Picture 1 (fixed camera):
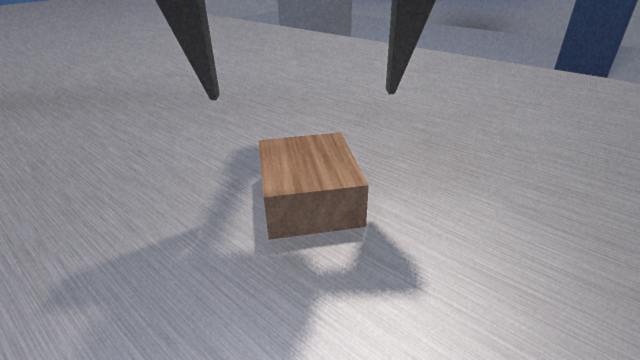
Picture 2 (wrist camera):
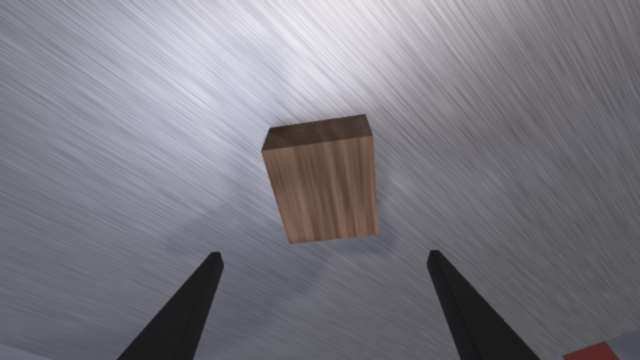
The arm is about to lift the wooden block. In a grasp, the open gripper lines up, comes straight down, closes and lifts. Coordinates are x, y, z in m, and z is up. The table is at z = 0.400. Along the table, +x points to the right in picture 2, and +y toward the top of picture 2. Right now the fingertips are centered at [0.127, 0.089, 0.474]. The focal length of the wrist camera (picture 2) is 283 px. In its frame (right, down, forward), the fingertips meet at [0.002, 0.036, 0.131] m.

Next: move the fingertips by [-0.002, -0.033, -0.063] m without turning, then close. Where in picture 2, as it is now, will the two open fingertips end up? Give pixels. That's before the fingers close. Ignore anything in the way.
[253, 219] and [387, 218]

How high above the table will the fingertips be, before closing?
0.011 m

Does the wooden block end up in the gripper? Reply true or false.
true

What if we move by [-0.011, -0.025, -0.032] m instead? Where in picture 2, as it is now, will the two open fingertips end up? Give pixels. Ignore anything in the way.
[227, 245] and [384, 244]
